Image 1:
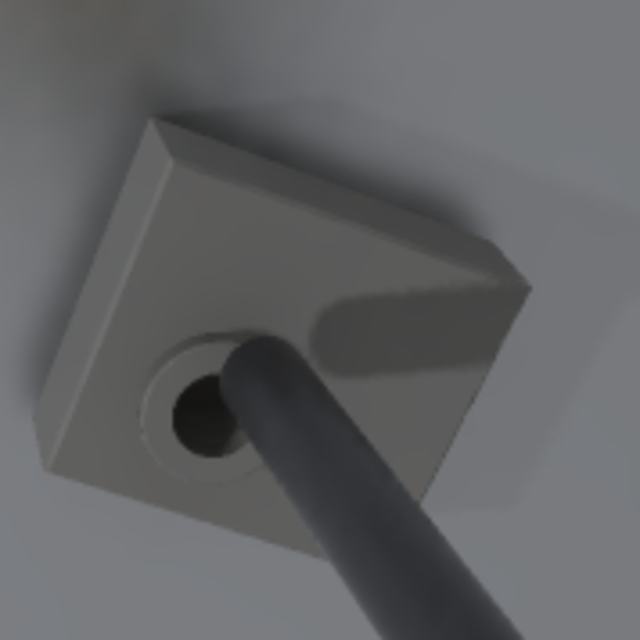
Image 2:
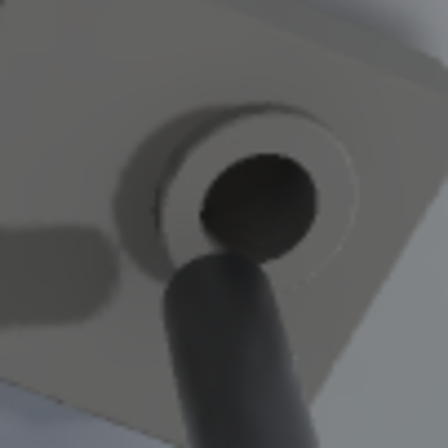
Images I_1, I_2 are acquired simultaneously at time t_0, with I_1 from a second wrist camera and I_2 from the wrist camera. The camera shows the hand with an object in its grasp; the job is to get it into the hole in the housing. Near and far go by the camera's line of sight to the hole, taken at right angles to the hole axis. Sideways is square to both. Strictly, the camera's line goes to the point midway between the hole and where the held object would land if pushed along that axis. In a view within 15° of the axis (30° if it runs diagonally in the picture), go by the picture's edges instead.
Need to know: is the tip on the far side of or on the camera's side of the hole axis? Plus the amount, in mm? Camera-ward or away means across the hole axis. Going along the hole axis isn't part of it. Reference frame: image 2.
Far side, 4.0 mm
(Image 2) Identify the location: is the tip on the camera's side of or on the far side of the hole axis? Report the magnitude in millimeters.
Far side, 4.0 mm
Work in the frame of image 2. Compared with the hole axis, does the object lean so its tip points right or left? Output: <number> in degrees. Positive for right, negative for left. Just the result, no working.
4
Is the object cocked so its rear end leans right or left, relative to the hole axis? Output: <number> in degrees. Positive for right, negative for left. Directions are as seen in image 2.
-4
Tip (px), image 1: (261, 378)
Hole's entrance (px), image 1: (216, 415)
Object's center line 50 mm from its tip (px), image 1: (383, 546)
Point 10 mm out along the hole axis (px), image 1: (228, 445)
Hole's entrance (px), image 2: (258, 209)
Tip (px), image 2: (217, 303)
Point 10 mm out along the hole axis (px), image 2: (277, 242)
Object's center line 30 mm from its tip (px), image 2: (246, 420)
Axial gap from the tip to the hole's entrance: 6.9 mm
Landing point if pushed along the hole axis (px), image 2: (205, 279)
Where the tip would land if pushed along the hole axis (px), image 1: (252, 359)
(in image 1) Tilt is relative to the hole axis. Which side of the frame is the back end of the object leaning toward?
Right
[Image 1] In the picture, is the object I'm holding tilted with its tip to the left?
Yes
